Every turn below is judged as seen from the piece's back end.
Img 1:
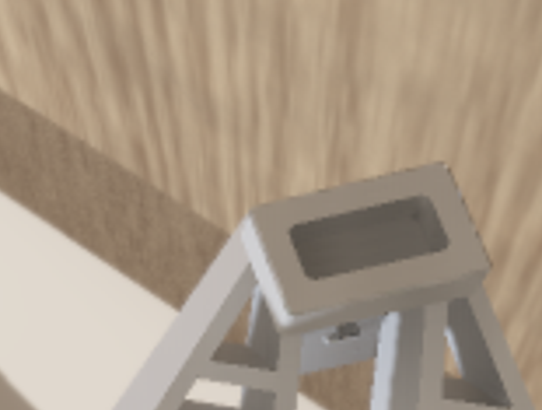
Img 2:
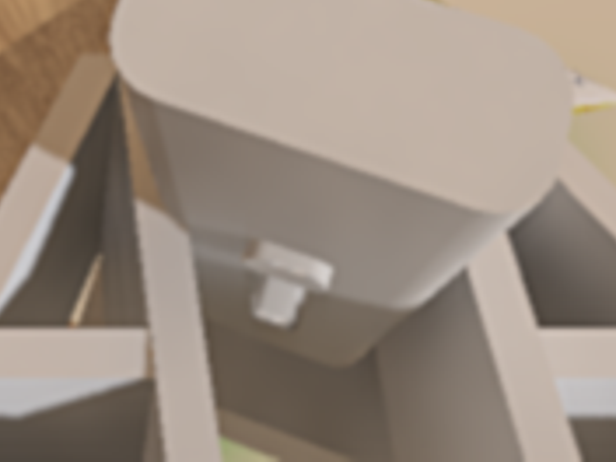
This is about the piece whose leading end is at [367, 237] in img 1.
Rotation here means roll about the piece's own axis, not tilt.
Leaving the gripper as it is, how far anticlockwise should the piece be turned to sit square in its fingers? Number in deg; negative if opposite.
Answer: 22
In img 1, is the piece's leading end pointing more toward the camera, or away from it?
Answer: Toward
